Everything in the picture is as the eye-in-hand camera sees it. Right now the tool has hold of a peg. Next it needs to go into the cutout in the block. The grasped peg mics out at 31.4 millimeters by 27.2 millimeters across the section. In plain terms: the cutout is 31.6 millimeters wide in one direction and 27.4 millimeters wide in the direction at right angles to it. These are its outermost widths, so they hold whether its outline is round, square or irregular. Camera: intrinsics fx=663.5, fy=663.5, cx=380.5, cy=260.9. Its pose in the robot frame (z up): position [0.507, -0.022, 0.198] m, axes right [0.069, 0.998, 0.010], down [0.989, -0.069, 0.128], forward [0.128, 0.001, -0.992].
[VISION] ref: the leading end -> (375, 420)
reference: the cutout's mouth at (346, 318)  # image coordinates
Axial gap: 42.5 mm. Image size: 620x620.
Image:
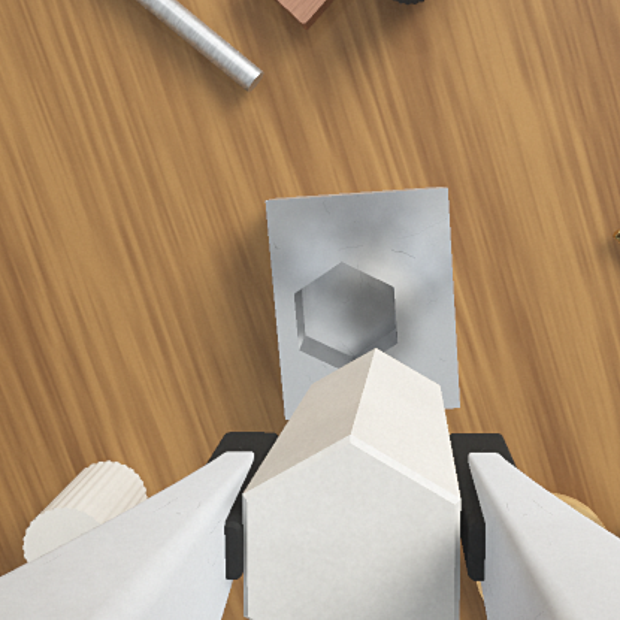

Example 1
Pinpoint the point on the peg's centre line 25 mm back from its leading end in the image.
(368, 461)

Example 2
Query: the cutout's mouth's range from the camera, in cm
18.3 cm

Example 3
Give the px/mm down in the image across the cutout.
3.6

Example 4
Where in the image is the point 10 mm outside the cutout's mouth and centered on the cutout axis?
(344, 326)

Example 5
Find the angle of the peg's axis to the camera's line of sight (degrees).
17

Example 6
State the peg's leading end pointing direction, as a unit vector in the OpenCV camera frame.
[0.05, -0.05, 1.00]

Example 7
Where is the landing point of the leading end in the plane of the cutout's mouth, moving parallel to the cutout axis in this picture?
(375, 364)

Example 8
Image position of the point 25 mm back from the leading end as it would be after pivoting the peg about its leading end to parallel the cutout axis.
(376, 472)

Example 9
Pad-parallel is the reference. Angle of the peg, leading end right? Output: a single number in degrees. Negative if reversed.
2

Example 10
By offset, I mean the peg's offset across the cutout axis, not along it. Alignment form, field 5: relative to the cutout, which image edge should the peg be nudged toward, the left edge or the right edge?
Left edge

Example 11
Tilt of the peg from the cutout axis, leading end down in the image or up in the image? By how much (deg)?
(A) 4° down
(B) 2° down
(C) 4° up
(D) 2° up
A

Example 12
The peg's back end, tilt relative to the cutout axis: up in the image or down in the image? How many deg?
4° up

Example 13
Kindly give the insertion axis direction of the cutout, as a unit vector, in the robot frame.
[0.00, 0.00, -1.00]

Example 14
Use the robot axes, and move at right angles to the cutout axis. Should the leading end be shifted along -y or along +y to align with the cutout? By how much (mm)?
7 mm -y

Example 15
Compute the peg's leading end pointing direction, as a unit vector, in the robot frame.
[0.08, 0.05, -1.00]

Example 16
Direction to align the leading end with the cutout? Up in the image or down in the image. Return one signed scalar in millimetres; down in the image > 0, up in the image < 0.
-13

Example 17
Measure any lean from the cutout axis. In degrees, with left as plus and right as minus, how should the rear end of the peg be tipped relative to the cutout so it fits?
-3°

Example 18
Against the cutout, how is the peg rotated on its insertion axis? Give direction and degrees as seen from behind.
Clockwise 4°

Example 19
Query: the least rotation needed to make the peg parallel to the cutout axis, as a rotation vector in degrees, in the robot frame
[-3, 5, 0]
